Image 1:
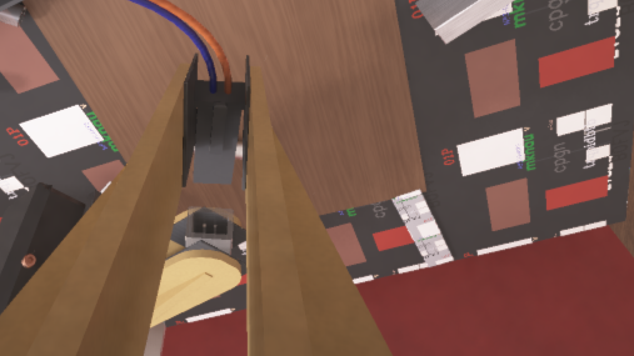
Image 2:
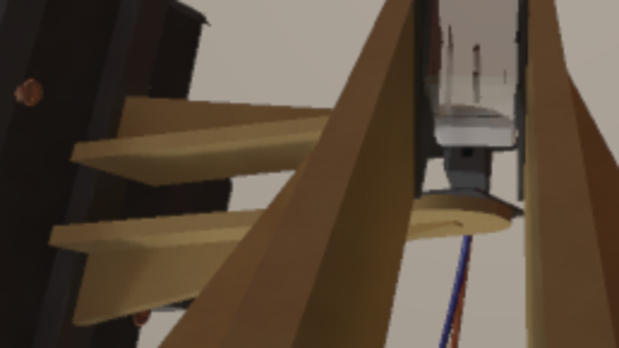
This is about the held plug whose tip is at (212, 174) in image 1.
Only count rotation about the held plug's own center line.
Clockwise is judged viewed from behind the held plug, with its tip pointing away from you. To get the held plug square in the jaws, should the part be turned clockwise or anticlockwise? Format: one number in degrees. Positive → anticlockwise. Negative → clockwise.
-3

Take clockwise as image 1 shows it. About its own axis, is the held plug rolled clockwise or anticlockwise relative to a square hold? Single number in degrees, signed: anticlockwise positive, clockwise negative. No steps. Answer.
3
